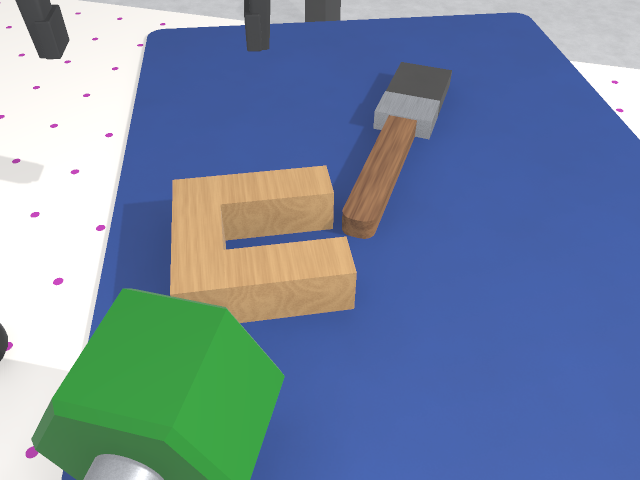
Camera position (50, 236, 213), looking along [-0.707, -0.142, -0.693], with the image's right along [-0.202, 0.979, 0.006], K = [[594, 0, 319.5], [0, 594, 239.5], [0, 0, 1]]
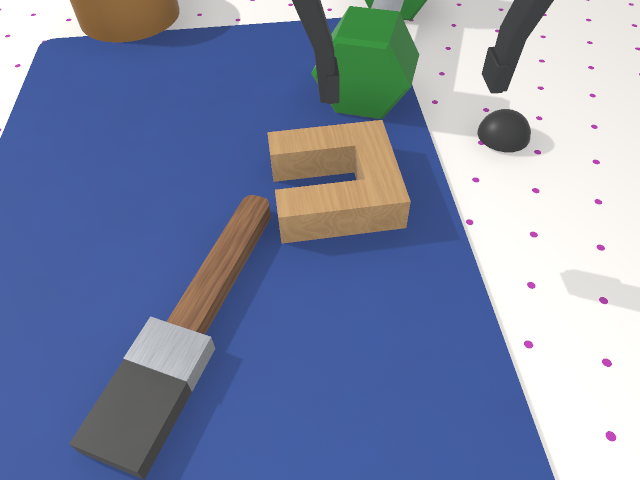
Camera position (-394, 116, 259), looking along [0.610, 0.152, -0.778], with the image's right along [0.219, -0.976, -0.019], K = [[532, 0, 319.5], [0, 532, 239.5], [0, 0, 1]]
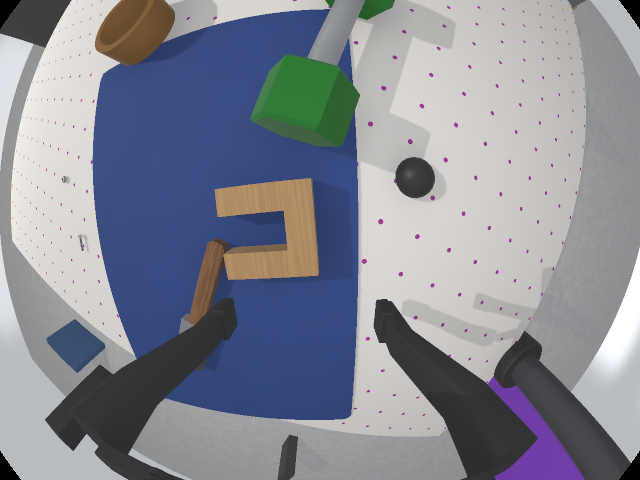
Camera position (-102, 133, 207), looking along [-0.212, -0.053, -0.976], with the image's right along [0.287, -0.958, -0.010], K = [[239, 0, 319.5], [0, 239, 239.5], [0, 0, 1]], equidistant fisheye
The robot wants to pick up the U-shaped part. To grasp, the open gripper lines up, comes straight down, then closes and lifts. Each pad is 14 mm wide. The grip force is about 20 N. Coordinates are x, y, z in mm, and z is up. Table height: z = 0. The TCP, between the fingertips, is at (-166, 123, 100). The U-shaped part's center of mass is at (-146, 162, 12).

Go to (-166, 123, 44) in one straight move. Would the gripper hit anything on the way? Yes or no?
No
